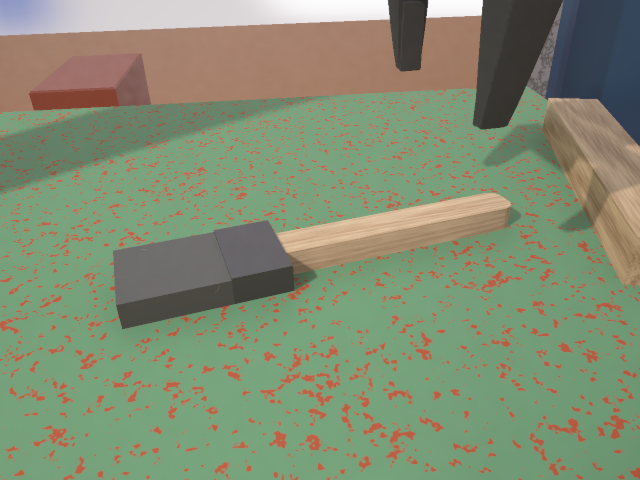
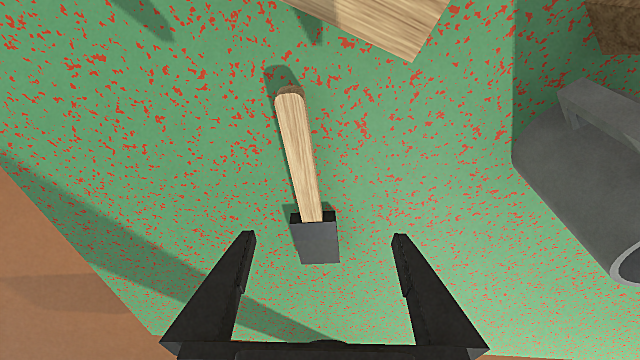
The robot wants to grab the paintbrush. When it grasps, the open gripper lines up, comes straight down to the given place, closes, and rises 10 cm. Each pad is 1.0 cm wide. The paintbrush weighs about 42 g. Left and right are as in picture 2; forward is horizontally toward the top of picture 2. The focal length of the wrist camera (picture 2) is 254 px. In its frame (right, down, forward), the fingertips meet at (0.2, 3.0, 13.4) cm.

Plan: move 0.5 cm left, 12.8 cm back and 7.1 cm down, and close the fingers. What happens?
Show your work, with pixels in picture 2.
Open fingertips: (284, 252) and (351, 253)
Their height above the table: 0.5 cm
Way in: clear.
The fingers overlap it by 0.7 cm from their tips.
Width at the pads: 4.2 cm
Once gripped, the pads press on it about 5° from head-on.
Weight: about 42 g
Center of mass: (311, 212), 6.7 cm horizontally from the middle of where it's gripped
The pads can hold that.
Answer: It's held firmly, and lifts cleanly.

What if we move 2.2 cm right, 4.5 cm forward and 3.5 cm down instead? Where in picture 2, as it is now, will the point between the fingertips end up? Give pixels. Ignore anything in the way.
(368, 127)

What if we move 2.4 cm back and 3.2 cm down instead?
(323, 218)
